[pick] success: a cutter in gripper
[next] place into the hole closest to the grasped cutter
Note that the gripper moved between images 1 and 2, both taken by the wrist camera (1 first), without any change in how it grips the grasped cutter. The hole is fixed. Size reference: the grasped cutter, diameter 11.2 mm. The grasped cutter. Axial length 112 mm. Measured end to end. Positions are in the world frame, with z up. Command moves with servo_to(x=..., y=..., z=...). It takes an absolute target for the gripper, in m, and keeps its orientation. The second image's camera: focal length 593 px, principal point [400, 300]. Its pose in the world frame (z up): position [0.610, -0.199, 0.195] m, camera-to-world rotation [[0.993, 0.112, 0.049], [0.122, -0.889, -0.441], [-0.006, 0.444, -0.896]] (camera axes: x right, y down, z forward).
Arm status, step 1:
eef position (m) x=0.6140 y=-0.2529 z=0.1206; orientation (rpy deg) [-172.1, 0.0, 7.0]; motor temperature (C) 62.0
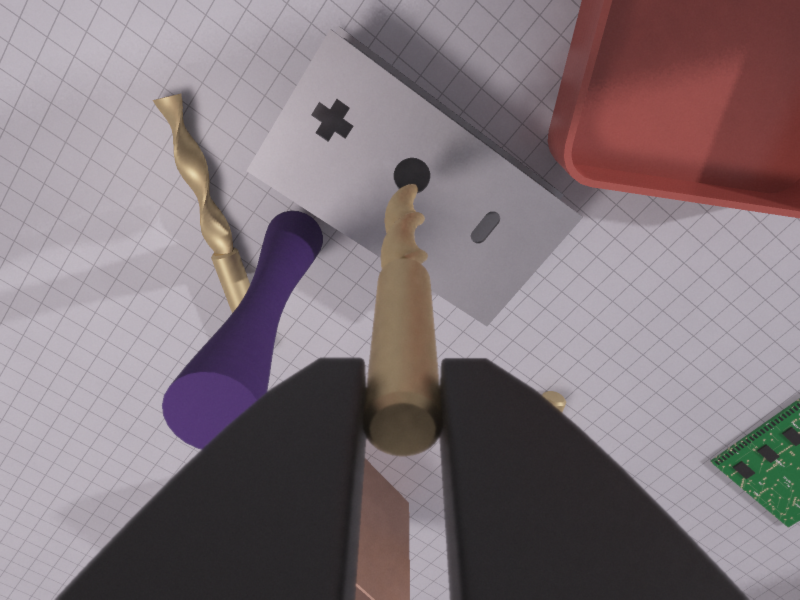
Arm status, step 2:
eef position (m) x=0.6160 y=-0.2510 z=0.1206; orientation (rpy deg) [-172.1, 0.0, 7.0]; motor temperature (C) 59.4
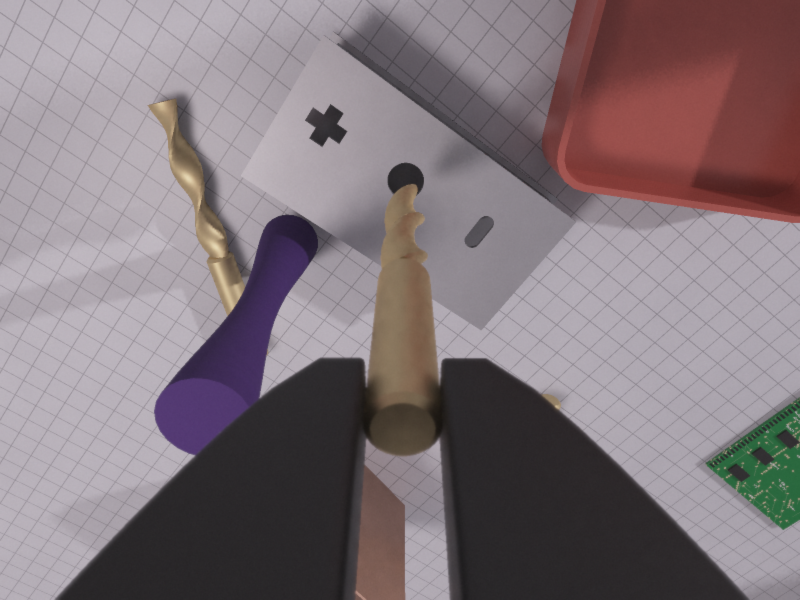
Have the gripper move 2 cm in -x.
servo_to(x=0.5960, y=-0.2510, z=0.1206)
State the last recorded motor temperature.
59.4 C
